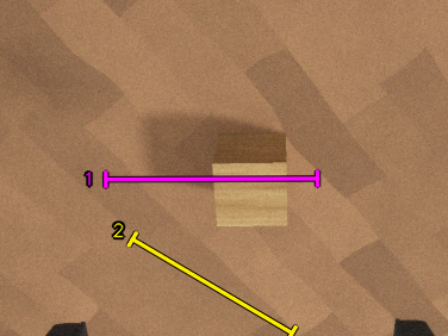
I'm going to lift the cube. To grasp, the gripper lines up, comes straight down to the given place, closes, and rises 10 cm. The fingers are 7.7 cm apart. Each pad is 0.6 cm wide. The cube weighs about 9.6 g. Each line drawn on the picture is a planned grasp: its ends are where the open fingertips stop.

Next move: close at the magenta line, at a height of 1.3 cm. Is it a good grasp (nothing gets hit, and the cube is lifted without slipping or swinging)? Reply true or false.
true
